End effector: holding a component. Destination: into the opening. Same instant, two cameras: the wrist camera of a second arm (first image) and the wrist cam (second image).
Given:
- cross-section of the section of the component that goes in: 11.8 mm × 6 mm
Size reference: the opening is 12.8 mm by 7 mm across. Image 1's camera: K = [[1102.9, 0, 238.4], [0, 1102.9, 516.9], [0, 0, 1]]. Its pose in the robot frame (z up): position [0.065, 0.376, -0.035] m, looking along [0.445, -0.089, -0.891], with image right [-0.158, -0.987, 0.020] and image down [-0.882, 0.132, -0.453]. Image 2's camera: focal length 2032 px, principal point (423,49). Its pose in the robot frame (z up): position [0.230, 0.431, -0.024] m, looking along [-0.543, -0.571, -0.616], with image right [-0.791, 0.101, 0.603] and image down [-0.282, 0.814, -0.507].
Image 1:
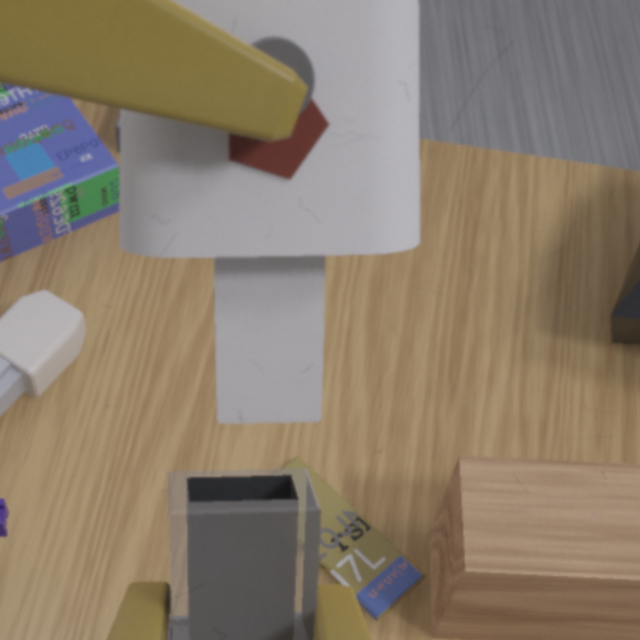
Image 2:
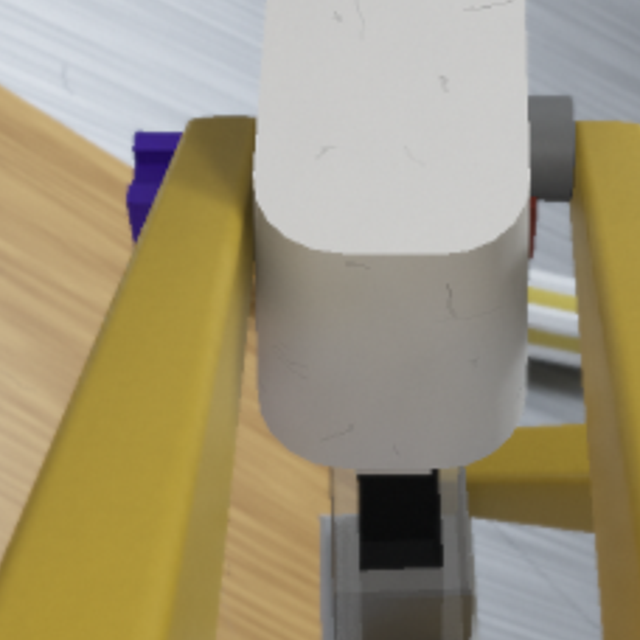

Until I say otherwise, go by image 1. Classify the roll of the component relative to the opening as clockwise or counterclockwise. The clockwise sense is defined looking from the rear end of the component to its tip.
clockwise
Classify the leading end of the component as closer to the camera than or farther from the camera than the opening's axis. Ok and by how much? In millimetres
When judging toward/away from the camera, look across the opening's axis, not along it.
farther, 0.6 mm
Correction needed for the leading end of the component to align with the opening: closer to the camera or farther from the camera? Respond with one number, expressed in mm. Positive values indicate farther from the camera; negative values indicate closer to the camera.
-0.6
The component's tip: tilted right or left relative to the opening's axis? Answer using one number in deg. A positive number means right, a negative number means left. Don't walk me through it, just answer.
1
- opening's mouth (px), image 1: (241,488)
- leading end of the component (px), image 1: (268,413)
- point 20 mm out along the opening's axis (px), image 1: (243,324)
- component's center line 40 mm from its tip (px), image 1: (268,38)
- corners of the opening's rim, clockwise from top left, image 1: (186,477), (291,474), (298,499), (188,502)
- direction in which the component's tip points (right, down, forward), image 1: [0.01, 0.89, 0.45]
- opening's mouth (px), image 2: (398,499)
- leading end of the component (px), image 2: (394,412)
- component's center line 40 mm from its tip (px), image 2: (394,120)
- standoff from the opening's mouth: 9.3 mm
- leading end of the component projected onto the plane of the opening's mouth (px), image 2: (394,467)
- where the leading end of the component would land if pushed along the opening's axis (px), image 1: (266,486)
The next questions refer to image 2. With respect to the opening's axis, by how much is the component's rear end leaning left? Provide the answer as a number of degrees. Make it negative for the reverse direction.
0
